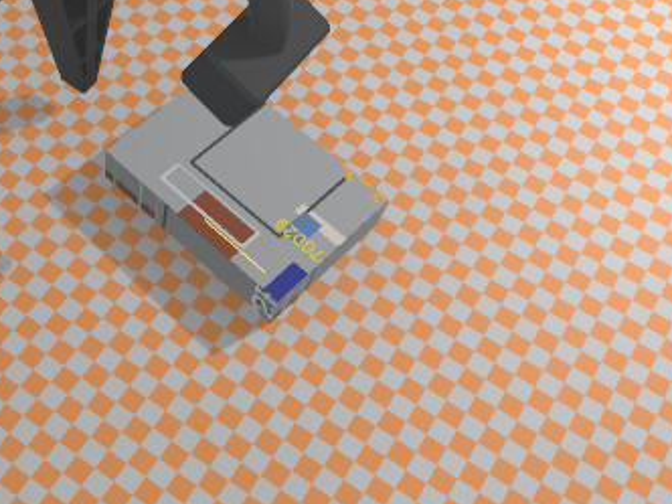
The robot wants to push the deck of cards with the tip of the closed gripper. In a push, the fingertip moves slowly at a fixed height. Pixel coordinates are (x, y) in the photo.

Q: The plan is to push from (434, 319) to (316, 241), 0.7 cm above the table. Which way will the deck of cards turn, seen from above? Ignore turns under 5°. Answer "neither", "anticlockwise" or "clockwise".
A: neither
